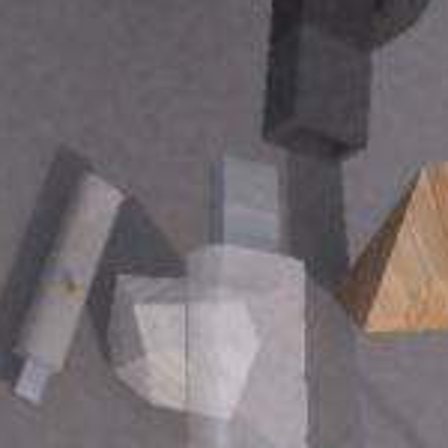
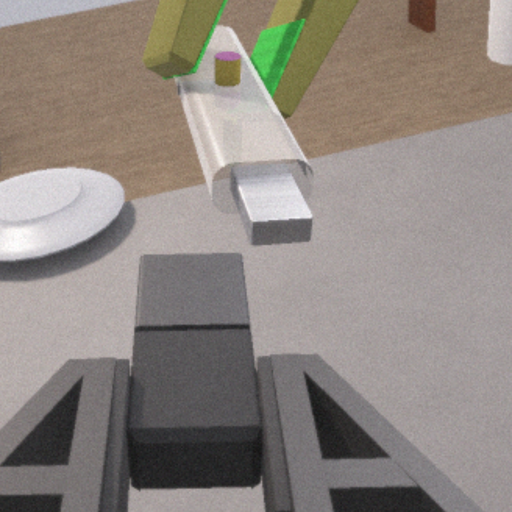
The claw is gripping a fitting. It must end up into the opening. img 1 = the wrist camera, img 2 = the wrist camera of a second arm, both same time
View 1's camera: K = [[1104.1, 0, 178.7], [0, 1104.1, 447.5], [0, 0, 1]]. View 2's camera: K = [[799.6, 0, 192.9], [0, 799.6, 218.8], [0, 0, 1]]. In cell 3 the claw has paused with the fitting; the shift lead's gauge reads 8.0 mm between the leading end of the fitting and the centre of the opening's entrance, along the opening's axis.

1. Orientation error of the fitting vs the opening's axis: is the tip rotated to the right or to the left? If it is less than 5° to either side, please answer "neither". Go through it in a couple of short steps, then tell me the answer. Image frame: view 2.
Tip at (282, 231)
50 mm back along its center line: (219, 86)
If it were straight, that would be at (251, 81)
The difference has a component of 32.7 px to the left
At about 5.62 px/mm, that's 32.7 / 5.62 = 5.8 mm
Its tail end leans asin(5.8 / 50) = 7° that way, so its tip points to the right
Answer: Right
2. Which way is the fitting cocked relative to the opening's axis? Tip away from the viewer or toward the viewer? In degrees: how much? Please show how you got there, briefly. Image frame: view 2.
Tip at (282, 231)
50 mm back along its center line: (219, 86)
If it were straight, that would be at (251, 81)
The difference has a component of 0.1 px toward the viewer
At about 5.27 px/mm, that's 0.1 / 5.27 = 0.0 mm
Its tail end leans asin(0.0 / 50) = 0° that way
Answer: 0°
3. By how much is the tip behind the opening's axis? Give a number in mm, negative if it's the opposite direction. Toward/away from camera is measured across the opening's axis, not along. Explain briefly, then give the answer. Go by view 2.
View 2: tip at (282, 231), opening at (191, 280)
View 1: tip at (242, 166), opening at (314, 142)
Let g be the gap along the axis, d the offset away from view 2's camera, and s the offset to the right in view 2
s ≈ 11.5 mm
In view 2 it looks 5.9 mm out along the axis: 0.59 g - 0.81 d + 0.08 s = 5.9
In view 1 it looks 3.1 mm out along the axis: 0.87 g + 0.36 d - 0.32 s = 3.1
Solving: g = 7.9 mm, d = -0.4 mm
Answer: -0.4
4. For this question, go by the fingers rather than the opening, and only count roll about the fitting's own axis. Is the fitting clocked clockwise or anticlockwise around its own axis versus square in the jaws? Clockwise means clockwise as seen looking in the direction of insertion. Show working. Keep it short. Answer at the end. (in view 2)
Across its tip, its midline runs from (250, 234) to (313, 229)
Square in the fingers, that would run from (255, 219) to (307, 243)
So it's rolled about 31° clockwise
Answer: Clockwise
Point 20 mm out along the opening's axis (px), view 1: (304, 289)
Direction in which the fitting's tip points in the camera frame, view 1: [-0.01, -0.99, 0.16]
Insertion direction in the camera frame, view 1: [0.09, -0.97, 0.23]
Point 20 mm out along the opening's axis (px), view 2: (189, 196)
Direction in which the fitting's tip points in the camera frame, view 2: [0.13, 0.50, -0.85]
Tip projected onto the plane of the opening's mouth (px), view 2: (289, 268)
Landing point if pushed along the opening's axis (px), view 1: (247, 107)
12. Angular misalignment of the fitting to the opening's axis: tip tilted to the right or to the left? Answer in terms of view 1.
Left
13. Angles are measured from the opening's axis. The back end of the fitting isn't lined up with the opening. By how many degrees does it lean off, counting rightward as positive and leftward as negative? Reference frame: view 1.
+5°
